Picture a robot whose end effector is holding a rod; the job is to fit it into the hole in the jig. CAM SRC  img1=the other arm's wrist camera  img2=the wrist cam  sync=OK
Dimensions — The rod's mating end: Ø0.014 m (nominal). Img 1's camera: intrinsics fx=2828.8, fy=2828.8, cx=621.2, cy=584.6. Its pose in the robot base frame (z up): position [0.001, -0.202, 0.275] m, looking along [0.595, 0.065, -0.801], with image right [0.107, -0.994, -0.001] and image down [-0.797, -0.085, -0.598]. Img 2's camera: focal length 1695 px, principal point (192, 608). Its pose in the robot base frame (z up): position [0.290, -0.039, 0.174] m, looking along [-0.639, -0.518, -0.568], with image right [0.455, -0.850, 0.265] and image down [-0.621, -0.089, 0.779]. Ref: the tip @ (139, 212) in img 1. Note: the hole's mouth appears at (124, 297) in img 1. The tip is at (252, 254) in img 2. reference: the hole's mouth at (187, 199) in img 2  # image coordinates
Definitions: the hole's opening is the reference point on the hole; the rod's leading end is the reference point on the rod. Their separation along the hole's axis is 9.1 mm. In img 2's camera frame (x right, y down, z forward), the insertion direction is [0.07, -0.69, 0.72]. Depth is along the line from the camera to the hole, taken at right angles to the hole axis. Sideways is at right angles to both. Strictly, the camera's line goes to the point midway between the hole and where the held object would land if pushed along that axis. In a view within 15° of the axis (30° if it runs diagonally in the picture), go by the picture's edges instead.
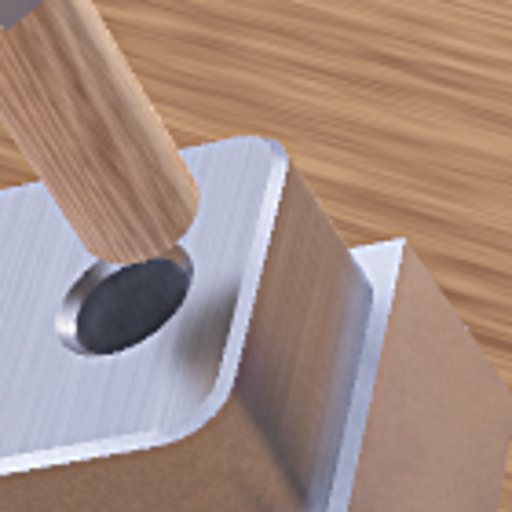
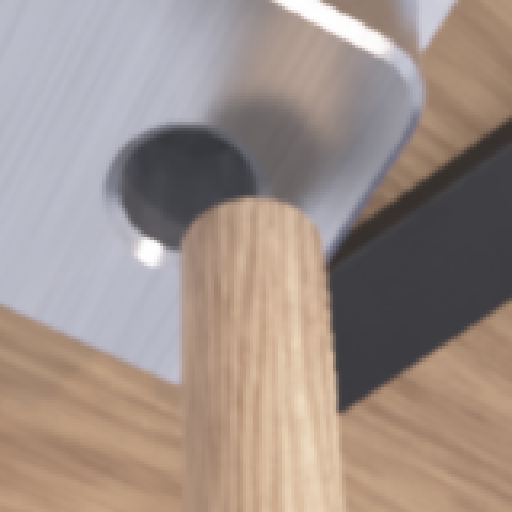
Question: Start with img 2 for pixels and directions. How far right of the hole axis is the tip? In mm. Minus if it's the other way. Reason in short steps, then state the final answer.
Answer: Tip at (252, 254), hole at (187, 199)
Gap along the axis ≈ 9.1 mm
Pushed straight in, it lands at (255, 206)
Its miss has a component of 69.0 px right
Scale that way ≈ 9.87 px/mm
Offset = 69.0 / 9.87 = 7.0 mm
Answer: +7.0
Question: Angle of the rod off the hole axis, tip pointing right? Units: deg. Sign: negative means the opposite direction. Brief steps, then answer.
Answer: Tip at (252, 254)
30 mm back along its center line: (262, 490)
If it were straight, that would be at (237, 446)
The difference has a component of 30.6 px right
At about 11.64 px/mm, that's 30.6 / 11.64 = 2.6 mm
Its tail end leans asin(2.6 / 30) = 5° that way, so its tip points left
Answer: -5
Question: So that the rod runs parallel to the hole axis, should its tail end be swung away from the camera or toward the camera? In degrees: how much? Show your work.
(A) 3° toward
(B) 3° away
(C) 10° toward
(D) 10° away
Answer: Tip at (252, 254)
30 mm back along its center line: (262, 490)
If it were straight, that would be at (237, 446)
The difference has a component of 45.1 px away from the camera
At about 9.07 px/mm, that's 45.1 / 9.07 = 5.0 mm
Its tail end leans asin(5.0 / 30) = 10° that way, so its tip points toward the camera
Answer: C
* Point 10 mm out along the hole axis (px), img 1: (78, 236)
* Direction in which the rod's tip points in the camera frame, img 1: [0.24, 0.50, 0.83]
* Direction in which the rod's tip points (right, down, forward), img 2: [-0.01, -0.81, 0.59]
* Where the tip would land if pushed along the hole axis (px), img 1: (179, 268)
